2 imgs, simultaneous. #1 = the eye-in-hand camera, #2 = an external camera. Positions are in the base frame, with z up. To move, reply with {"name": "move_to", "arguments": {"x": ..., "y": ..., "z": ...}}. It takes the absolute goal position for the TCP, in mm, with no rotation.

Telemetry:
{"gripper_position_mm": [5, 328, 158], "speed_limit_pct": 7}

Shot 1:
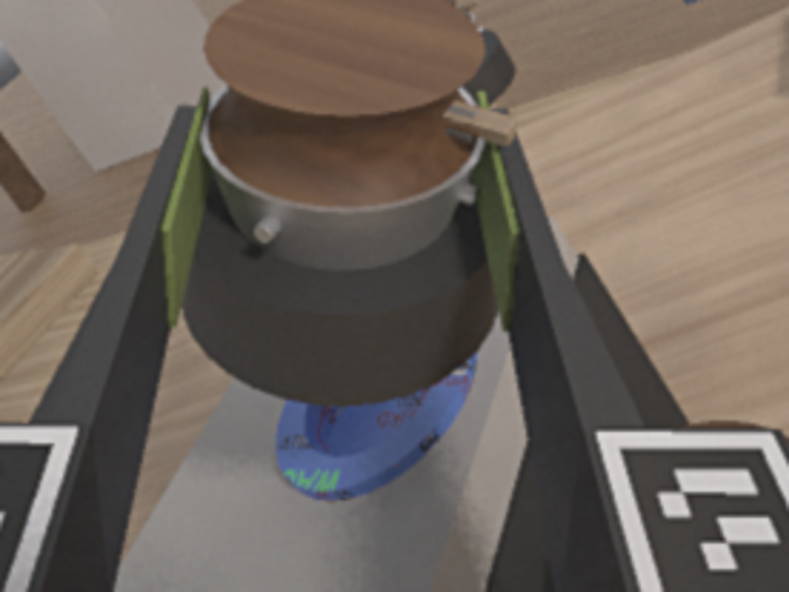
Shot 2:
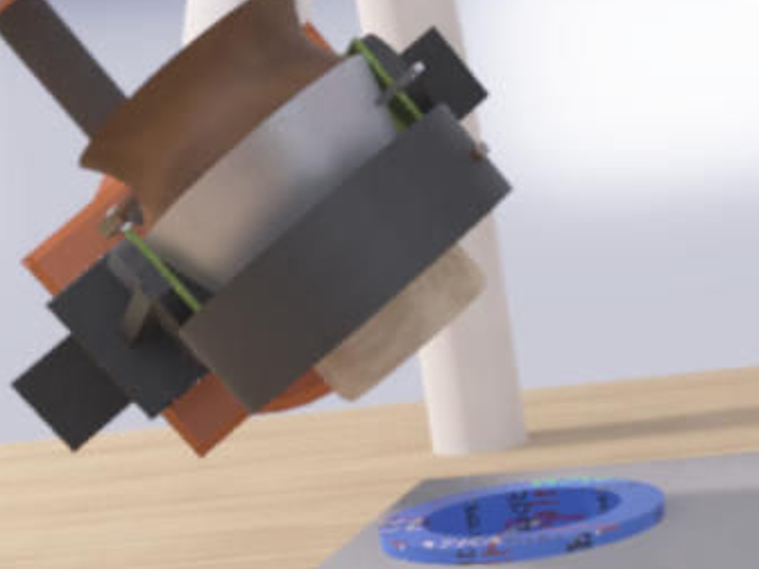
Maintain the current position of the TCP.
{"name": "move_to", "arguments": {"x": 5, "y": 328, "z": 158}}
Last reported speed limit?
7%
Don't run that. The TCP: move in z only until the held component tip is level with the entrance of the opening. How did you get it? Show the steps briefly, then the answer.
Now at [5, 328, 158]
Move by [0, 0, -24]
x: 5 + 0 = 5
y: 328 + 0 = 328
z: 158 - 24 = 134
Answer: {"name": "move_to", "arguments": {"x": 5, "y": 328, "z": 134}}
